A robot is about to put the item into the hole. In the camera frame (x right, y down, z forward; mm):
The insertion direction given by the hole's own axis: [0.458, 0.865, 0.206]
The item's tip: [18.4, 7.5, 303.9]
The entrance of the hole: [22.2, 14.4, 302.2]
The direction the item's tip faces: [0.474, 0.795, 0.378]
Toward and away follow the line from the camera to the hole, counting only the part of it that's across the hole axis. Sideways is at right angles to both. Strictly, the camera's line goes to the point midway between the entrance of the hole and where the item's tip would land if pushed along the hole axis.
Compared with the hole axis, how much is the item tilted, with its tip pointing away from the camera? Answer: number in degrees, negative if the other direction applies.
10

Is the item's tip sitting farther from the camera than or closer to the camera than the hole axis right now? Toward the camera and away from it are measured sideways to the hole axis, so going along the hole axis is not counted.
Farther

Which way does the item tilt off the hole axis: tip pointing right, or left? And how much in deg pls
Right, 2 degrees

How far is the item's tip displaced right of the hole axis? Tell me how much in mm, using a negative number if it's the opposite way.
-0.3
